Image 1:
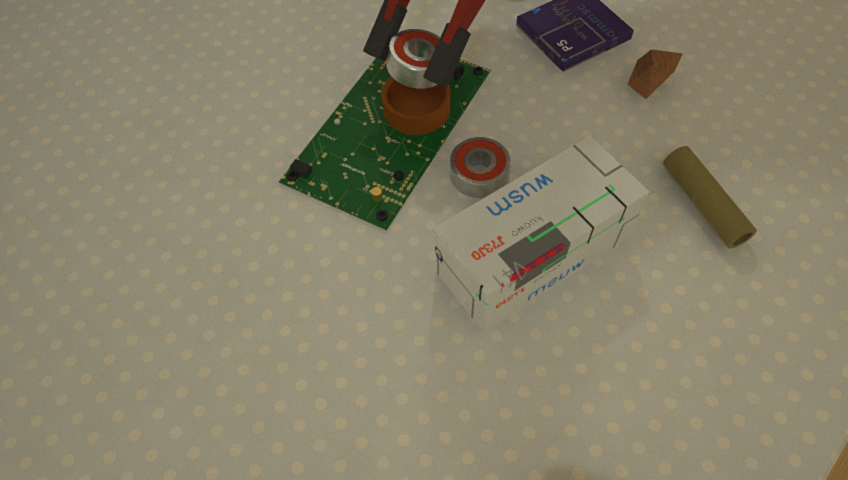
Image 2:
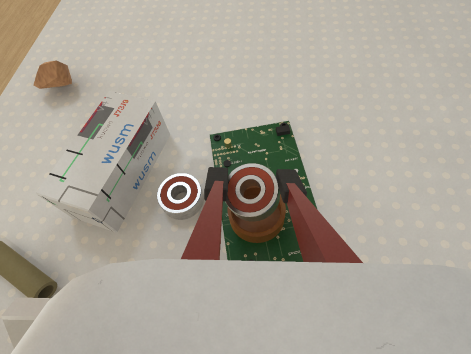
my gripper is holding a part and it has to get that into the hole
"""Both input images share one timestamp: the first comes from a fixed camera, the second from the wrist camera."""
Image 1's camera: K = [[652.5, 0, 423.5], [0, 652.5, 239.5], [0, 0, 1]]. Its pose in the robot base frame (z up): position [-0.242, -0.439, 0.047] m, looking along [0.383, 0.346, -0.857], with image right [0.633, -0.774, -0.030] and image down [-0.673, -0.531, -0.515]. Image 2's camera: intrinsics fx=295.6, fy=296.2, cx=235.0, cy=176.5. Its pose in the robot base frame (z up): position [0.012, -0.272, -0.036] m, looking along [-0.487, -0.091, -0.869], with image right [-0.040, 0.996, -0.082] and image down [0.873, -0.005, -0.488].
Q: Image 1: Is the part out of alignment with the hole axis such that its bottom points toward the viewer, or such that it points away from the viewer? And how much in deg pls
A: 2° toward

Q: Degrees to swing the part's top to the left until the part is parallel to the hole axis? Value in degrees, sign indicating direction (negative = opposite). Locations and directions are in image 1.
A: 11

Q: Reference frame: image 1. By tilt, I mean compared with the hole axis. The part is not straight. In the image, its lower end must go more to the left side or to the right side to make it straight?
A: right

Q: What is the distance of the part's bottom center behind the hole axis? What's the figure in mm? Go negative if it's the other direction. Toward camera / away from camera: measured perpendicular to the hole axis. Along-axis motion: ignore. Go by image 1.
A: -0.8
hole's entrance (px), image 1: (415, 92)
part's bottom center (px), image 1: (416, 67)
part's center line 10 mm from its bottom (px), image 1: (419, 51)
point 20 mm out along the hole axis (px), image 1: (414, 64)
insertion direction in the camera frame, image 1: [0.03, 0.52, 0.86]
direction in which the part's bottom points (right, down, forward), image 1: [-0.16, 0.54, 0.83]
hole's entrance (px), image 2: (256, 208)
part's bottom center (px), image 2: (253, 195)
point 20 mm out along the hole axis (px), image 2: (255, 194)
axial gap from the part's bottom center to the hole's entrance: 18.9 mm
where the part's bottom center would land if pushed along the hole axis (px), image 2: (254, 208)
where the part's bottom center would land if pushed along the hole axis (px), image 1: (417, 93)

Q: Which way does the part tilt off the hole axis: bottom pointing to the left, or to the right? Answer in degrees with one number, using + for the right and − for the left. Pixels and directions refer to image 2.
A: 7

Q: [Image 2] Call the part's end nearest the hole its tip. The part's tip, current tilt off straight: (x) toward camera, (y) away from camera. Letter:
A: y

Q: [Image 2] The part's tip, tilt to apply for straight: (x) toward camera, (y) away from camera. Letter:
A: x
